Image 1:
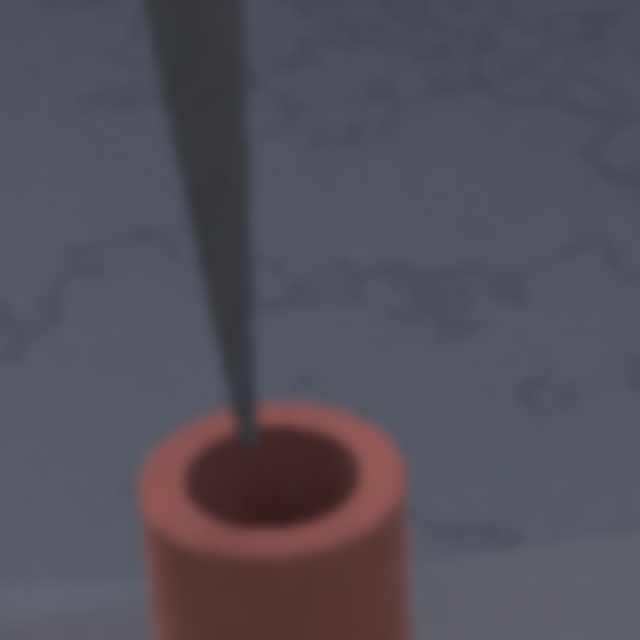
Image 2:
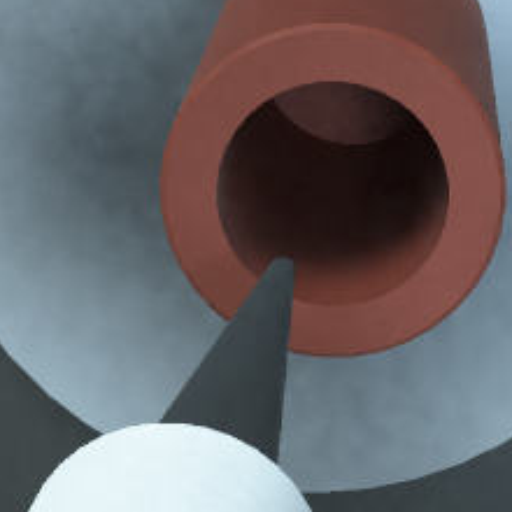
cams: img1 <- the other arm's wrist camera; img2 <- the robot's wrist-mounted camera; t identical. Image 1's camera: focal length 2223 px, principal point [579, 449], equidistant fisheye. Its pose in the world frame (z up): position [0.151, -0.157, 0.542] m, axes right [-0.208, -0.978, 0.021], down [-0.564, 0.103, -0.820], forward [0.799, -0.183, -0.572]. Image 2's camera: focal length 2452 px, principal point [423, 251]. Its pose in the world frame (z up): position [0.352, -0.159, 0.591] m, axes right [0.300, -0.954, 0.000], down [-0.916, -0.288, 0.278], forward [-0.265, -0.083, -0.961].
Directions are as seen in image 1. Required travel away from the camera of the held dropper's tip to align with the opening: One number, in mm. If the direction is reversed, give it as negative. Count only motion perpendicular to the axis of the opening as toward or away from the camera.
4.1
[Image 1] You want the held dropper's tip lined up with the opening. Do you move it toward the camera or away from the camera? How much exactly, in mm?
4.1 mm away
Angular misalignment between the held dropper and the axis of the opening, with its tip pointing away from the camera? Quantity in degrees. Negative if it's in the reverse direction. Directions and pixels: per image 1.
1
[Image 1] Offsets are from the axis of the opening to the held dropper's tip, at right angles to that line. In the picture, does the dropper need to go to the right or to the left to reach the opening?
It needs to go to the right.
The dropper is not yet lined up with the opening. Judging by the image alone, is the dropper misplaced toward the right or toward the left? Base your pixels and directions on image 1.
Toward the left
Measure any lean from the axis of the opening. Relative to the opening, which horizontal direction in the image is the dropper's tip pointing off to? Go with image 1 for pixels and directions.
Right
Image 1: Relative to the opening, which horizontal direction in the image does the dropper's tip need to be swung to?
Left
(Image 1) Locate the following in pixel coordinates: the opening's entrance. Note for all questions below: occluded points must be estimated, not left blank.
[272, 476]
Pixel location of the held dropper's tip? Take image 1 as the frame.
[248, 439]
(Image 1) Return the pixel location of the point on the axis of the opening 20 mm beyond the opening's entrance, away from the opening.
[258, 278]
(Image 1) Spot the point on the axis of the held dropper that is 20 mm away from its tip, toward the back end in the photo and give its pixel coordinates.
[221, 234]
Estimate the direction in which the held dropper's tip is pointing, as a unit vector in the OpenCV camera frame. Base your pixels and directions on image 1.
[0.02, 0.80, 0.59]
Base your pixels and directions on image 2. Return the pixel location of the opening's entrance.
[332, 195]
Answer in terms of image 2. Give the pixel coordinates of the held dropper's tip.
[282, 269]
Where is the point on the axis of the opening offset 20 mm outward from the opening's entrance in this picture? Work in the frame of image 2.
[320, 280]
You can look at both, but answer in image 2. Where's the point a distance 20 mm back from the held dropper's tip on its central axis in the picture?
[245, 369]
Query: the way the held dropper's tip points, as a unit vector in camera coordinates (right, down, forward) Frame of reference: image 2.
[0.05, -0.28, 0.96]
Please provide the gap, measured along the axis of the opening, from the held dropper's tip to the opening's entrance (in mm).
6.9
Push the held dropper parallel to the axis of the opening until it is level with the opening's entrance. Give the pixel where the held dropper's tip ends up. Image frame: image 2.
[287, 241]
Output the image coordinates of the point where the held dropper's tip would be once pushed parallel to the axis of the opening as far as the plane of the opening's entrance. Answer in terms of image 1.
[253, 505]
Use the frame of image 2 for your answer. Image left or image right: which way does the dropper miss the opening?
Image left
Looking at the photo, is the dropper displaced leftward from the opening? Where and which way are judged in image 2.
Yes
